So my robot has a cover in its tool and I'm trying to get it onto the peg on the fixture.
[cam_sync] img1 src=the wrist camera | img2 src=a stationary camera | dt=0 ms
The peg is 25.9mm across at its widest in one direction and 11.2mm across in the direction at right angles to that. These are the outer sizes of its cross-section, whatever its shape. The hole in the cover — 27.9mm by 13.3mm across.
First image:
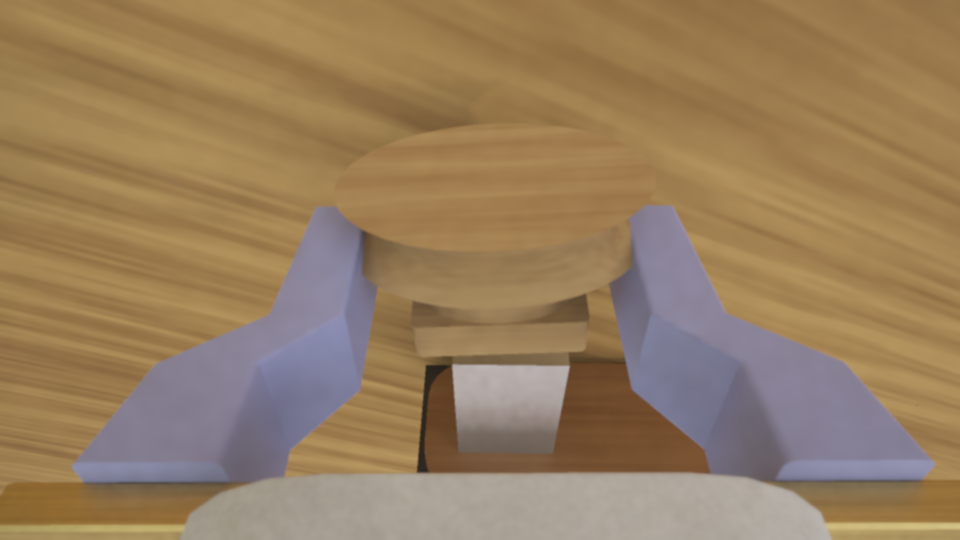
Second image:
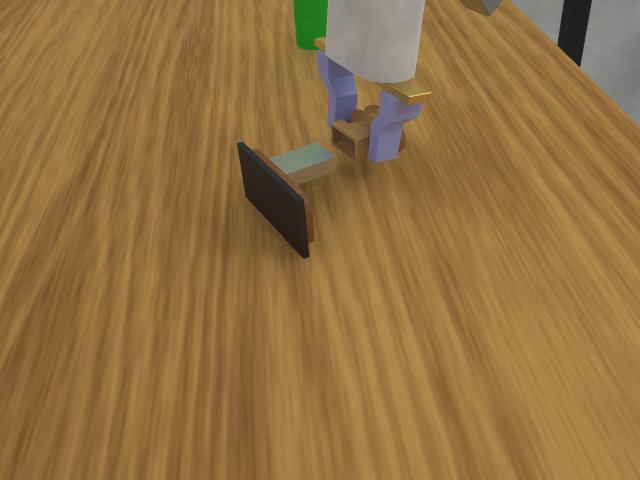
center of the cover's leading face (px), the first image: (500, 318)
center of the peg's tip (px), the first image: (510, 344)
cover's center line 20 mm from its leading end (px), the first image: (496, 249)
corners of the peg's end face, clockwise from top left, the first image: (454, 323), (566, 324), (569, 366), (452, 364)
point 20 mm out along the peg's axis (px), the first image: (513, 288)
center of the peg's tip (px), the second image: (326, 156)
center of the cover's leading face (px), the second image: (343, 142)
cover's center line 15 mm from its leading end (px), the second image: (360, 136)
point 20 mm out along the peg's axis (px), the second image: (350, 147)
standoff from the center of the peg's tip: 16 mm
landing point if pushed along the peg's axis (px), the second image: (323, 149)
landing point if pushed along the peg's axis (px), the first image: (498, 361)
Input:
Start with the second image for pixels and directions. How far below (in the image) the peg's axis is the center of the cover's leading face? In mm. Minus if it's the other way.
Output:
-5
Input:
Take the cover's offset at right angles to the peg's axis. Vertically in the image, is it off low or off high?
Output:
High
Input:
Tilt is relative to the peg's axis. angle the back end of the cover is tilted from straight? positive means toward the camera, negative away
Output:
-4°
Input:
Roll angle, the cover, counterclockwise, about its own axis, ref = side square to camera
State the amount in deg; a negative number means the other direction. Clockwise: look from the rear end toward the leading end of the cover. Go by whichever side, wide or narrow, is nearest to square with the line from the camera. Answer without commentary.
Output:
34
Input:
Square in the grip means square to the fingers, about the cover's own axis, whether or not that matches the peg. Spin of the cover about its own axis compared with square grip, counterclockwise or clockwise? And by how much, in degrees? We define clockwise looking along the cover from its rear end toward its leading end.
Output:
0 degrees
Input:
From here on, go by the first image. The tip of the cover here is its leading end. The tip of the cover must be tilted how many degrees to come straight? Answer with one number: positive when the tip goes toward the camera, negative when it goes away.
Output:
-2°
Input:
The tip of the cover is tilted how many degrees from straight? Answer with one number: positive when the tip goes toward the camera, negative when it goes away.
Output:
+2°
